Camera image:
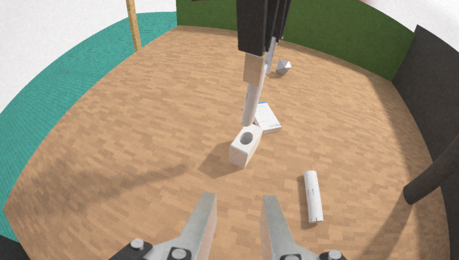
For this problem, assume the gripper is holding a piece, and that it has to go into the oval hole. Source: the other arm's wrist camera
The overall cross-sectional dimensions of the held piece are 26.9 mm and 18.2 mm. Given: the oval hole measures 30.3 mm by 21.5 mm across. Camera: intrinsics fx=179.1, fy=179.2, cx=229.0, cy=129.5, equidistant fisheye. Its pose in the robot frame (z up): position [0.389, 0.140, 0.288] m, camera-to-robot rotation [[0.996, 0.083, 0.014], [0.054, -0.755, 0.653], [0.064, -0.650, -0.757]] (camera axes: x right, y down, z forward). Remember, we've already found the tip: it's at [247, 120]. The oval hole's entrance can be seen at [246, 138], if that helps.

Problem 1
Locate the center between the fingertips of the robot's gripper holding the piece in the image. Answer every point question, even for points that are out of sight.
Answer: [257, 76]

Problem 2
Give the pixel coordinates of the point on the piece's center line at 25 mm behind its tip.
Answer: [249, 108]

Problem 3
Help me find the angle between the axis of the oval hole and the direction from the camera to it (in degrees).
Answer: 39°

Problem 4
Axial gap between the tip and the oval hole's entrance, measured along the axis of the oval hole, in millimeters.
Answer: Hard to tell at this size: roughly 28 to 60 mm. A closer look would settle it.

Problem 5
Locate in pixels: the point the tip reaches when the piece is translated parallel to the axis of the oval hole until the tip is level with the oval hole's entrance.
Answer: [243, 137]

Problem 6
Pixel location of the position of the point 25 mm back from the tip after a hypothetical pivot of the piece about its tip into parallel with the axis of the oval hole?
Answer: [249, 108]

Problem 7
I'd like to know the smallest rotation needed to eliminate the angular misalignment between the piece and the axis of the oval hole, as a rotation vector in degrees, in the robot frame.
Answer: [-1, -1, 0]

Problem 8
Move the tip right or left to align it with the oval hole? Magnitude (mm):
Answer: Right, 4.5 mm

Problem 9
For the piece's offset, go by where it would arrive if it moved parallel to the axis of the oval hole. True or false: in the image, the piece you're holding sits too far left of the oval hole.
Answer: True

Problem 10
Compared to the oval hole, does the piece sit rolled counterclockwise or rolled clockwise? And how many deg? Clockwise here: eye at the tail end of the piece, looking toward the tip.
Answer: 0°

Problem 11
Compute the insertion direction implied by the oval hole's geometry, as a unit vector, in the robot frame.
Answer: [0.00, 0.00, -1.00]

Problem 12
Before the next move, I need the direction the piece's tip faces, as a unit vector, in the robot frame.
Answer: [-0.02, 0.02, -1.00]
